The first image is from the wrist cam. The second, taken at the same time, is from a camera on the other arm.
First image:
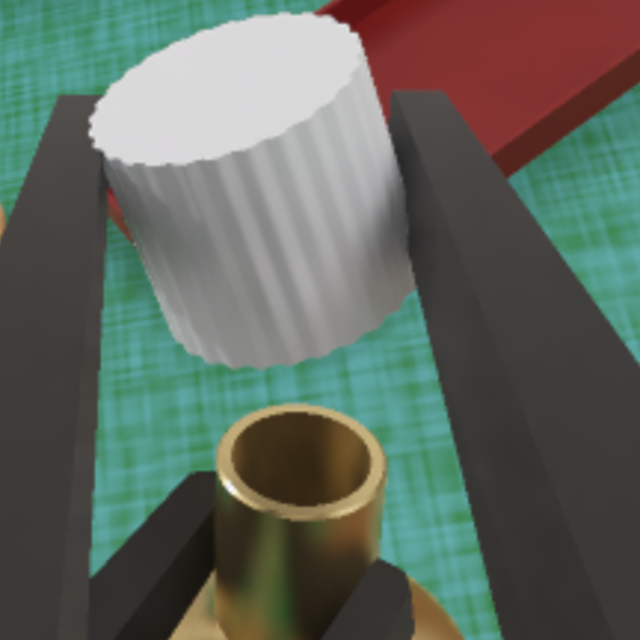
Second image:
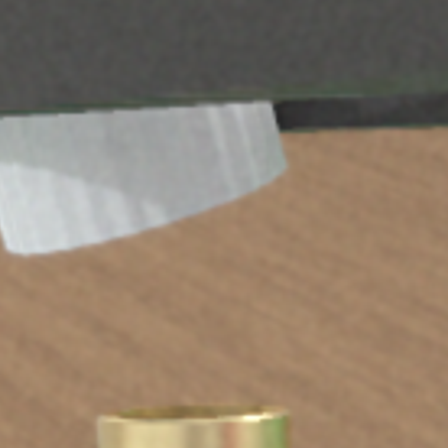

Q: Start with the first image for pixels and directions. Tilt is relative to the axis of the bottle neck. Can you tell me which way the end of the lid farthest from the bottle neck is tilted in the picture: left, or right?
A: Left
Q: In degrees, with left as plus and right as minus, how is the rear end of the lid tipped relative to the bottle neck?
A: +18°
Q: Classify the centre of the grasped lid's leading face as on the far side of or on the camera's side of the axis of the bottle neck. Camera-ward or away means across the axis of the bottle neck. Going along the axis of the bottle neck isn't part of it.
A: Far side
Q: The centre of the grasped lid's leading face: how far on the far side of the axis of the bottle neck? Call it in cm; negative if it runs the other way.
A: 0.40
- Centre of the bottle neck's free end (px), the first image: (301, 457)
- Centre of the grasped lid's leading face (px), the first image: (293, 280)
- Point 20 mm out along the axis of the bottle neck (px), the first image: (310, 260)
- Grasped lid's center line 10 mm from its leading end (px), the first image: (257, 181)
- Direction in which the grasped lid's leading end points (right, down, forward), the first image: [0.33, 0.83, 0.45]
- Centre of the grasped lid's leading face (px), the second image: (145, 206)
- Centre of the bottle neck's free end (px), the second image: (193, 411)
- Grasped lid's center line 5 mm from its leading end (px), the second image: (127, 141)
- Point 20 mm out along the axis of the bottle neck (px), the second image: (187, 138)
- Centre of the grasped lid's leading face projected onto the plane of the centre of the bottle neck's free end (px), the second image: (151, 409)
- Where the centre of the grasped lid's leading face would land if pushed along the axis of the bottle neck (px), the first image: (287, 425)
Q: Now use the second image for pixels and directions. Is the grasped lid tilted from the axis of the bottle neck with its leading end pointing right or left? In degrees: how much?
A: 14° right
